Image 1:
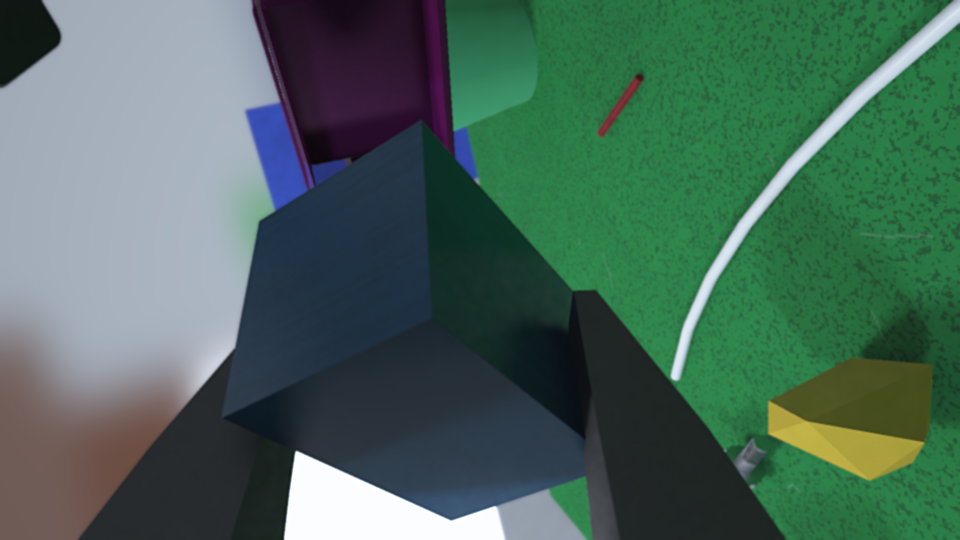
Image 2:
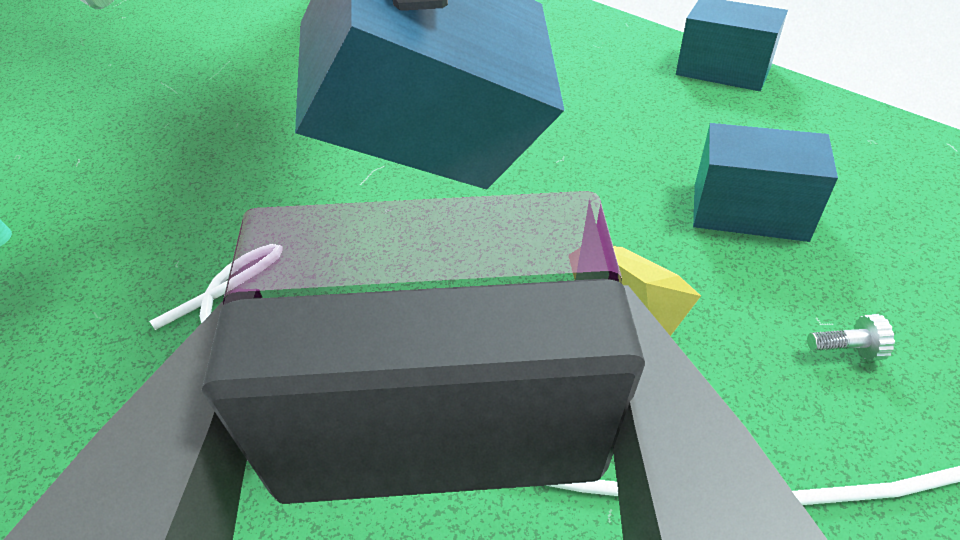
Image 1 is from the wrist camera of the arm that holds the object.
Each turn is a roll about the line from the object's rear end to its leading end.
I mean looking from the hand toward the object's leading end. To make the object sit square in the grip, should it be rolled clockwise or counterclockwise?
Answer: clockwise
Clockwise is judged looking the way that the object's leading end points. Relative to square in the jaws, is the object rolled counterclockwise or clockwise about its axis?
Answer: counterclockwise
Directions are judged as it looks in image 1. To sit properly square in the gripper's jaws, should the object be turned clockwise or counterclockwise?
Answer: clockwise
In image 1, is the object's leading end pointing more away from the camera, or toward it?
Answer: away
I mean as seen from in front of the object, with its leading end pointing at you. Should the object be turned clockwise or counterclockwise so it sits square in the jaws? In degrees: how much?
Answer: counterclockwise, 31 degrees
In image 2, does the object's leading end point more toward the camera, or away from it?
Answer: toward
